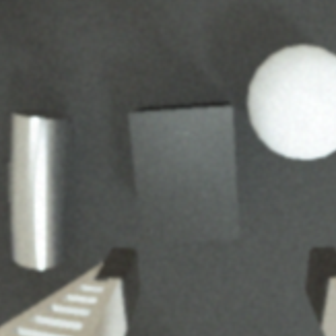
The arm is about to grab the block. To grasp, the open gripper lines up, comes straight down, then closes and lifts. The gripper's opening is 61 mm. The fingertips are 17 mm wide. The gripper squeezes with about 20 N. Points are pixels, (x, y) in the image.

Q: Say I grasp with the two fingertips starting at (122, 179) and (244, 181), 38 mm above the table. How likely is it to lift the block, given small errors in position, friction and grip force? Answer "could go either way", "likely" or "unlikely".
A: could go either way
